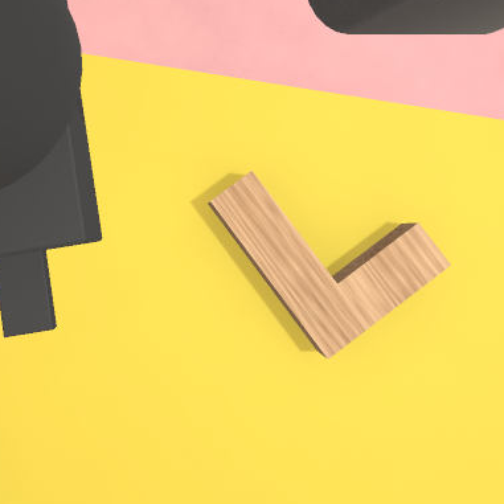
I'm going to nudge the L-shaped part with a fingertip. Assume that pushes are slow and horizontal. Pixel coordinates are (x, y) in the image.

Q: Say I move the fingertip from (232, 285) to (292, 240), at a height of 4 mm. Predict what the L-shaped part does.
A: It slides, and turns clockwise by about 30° (seen from above).
